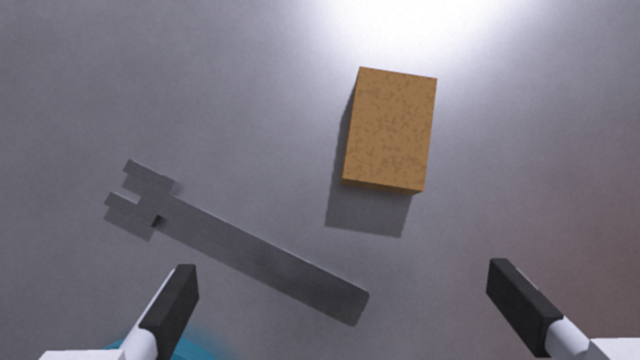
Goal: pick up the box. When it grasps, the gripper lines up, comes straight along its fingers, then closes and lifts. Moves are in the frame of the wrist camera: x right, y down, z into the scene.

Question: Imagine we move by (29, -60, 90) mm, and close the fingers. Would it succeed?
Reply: Yes

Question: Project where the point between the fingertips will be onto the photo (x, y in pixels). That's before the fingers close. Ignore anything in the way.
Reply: (384, 135)

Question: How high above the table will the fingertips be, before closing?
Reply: 19 mm
